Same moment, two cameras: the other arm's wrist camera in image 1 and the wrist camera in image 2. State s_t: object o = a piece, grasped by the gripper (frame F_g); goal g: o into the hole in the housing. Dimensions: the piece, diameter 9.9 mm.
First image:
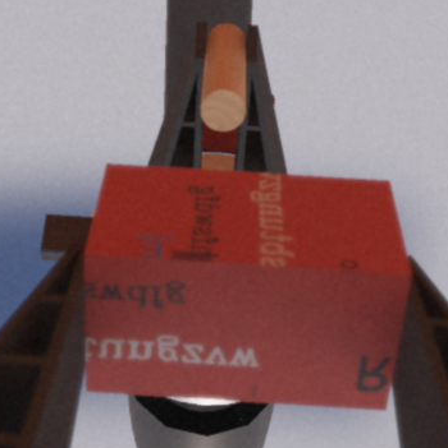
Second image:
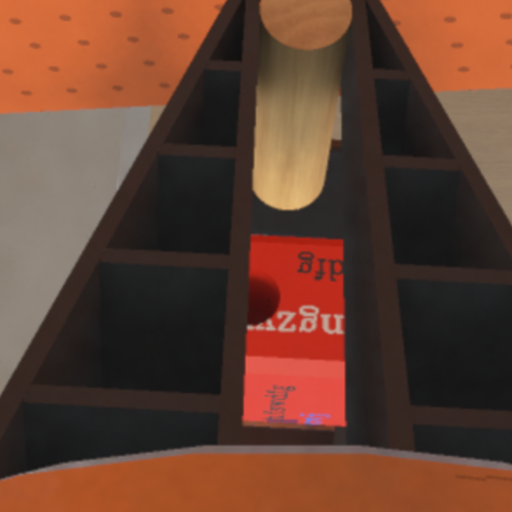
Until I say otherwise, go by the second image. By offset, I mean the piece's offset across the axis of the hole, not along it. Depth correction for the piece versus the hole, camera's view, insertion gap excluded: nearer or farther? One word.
farther
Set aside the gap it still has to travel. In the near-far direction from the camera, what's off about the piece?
It's too near the camera.
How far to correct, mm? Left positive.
3.9 mm
